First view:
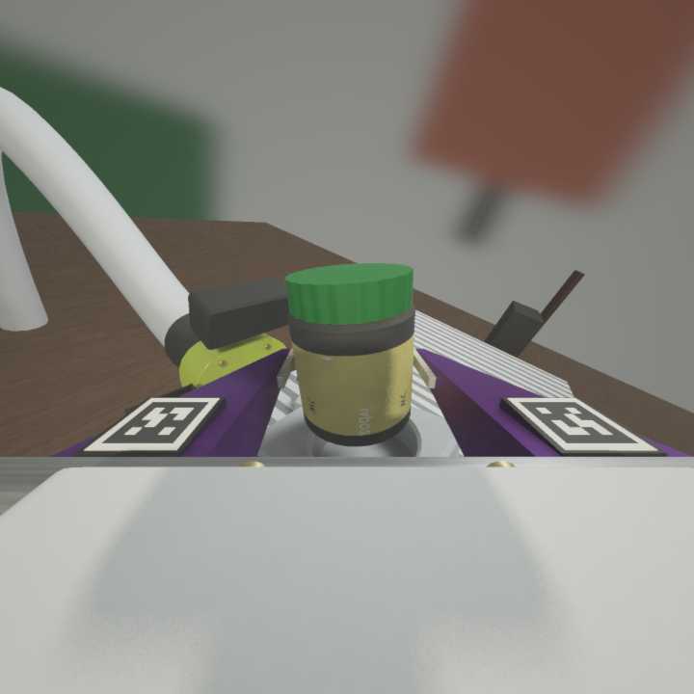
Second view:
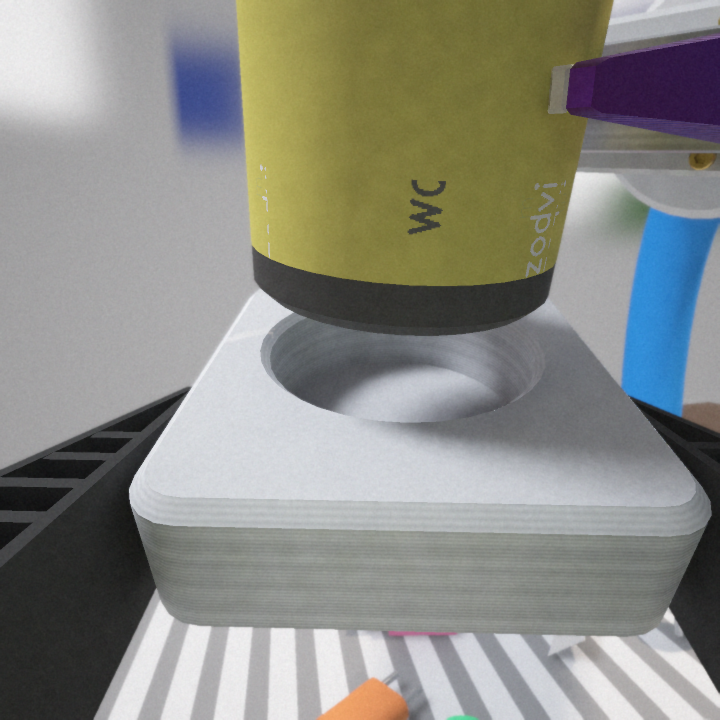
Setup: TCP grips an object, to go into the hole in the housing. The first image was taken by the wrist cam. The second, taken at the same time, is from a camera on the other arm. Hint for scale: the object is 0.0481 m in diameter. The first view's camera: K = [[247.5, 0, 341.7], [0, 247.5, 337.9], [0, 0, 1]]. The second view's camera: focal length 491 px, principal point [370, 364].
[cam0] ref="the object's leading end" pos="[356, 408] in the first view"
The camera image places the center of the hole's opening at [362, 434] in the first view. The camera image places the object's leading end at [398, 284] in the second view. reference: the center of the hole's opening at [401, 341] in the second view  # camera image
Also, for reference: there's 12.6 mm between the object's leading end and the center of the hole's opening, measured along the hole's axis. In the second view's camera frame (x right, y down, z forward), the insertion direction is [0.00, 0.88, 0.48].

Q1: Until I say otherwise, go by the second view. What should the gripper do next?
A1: Swing the object's back end 2.2° left and 2.3° closer to the camera, pivoting on its leading end. Shift the object 1 mm right and 4 mm farther from the camera. Then slide it straight in.
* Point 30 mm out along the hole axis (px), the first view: [359, 378]
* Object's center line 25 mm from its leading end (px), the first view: [353, 360]
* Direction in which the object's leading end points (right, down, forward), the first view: [0.07, 0.92, 0.39]
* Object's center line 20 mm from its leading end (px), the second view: [408, 156]
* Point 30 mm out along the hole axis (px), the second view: [407, 172]
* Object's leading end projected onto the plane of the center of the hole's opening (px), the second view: [396, 350]
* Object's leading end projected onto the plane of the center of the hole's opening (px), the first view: [358, 430]
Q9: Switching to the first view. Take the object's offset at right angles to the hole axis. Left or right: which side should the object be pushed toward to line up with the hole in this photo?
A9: right
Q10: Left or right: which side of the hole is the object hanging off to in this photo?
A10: left
